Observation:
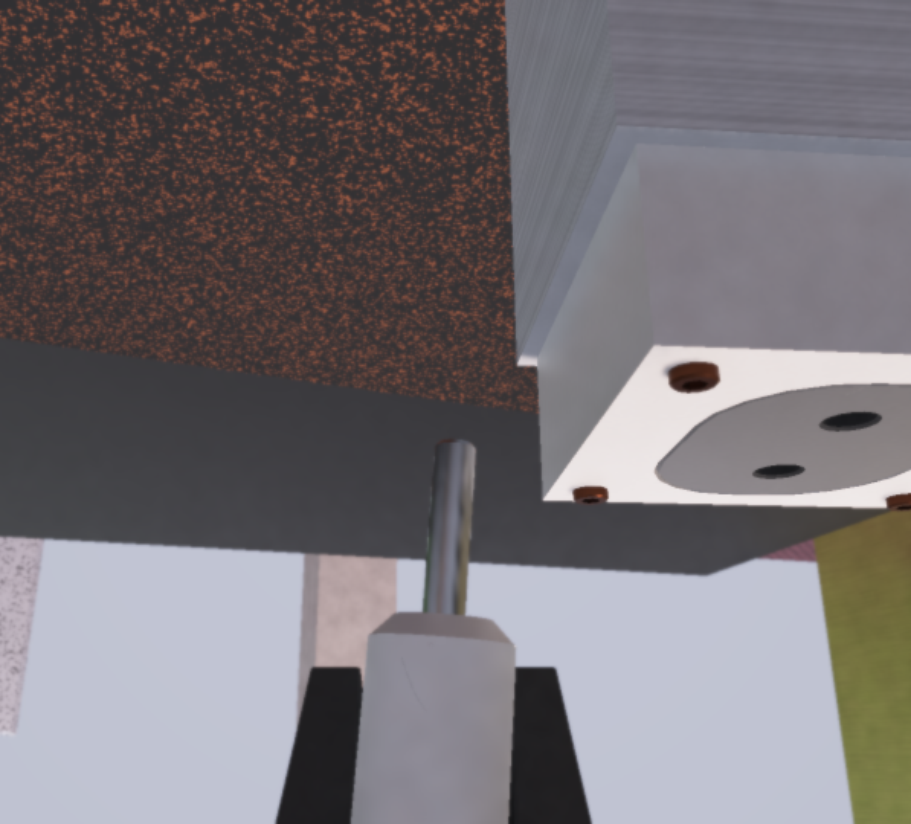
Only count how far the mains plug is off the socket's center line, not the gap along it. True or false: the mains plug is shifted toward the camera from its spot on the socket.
True
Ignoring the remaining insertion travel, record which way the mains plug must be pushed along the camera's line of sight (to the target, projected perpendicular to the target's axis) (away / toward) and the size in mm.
Away, 11.2 mm
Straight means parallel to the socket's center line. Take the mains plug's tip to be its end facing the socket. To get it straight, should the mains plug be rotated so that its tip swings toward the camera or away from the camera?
Away from the camera
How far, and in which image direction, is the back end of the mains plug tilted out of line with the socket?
5° to the left
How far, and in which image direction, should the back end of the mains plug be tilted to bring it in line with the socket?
5° to the right
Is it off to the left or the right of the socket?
left
